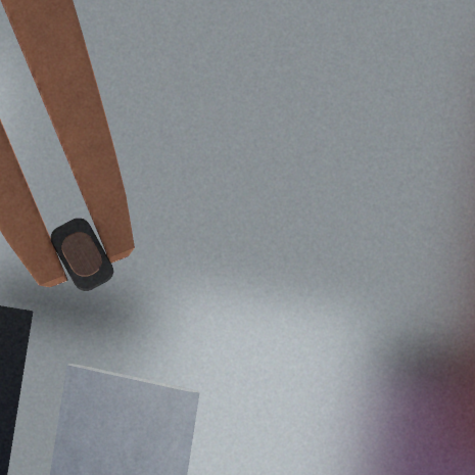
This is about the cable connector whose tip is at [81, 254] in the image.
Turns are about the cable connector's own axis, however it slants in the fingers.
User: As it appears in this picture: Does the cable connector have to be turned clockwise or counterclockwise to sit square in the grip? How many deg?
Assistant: 6 degrees clockwise
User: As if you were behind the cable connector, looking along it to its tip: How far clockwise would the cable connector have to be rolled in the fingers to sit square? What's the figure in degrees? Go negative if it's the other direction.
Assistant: -6
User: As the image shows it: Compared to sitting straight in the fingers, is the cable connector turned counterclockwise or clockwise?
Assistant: Counterclockwise
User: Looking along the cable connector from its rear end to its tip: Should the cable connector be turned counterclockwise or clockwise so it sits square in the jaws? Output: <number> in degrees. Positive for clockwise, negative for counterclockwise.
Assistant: -6
